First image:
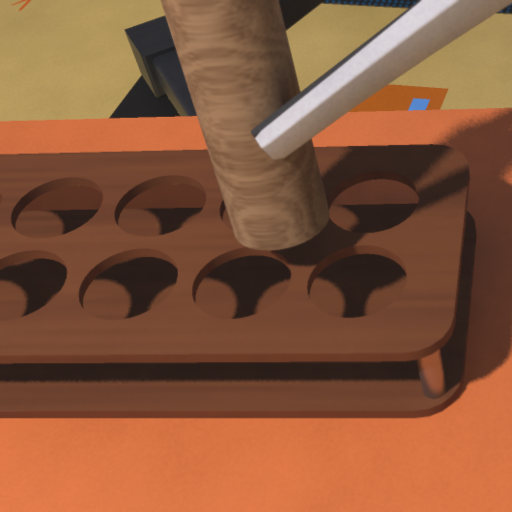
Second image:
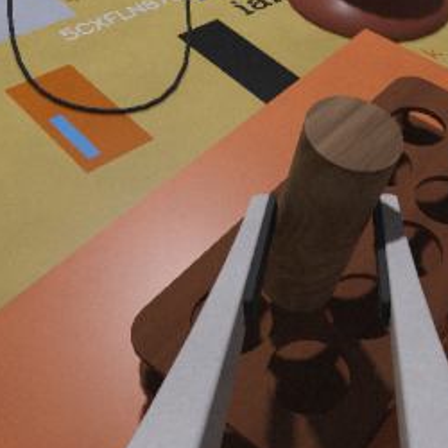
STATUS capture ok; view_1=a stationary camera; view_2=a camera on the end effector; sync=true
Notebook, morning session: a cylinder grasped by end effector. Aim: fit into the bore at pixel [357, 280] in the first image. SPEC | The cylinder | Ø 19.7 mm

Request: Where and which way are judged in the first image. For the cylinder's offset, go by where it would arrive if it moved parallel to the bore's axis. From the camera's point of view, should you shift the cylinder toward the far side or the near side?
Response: The near side

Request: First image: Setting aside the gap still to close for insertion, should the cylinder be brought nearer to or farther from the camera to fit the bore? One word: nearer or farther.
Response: nearer

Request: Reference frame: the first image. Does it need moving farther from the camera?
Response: No.

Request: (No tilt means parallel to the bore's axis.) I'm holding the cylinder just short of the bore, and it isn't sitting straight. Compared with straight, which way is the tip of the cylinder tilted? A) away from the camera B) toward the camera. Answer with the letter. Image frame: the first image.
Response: B

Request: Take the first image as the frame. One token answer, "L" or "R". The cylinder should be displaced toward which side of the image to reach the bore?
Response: R
